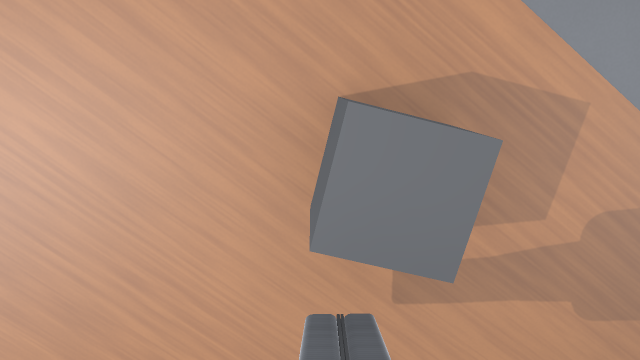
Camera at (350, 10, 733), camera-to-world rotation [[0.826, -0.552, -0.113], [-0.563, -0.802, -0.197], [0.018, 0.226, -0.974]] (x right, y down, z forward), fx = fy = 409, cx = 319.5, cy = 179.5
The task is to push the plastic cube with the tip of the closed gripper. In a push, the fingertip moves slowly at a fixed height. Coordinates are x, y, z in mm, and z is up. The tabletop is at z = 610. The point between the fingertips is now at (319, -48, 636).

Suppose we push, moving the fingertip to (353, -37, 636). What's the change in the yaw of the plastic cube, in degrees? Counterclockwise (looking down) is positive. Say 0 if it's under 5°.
25
